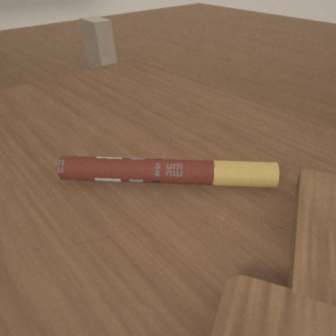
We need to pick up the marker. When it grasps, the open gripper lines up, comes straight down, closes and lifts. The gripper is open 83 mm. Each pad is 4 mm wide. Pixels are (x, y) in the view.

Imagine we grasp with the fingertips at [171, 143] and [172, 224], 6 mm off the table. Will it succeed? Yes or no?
Yes
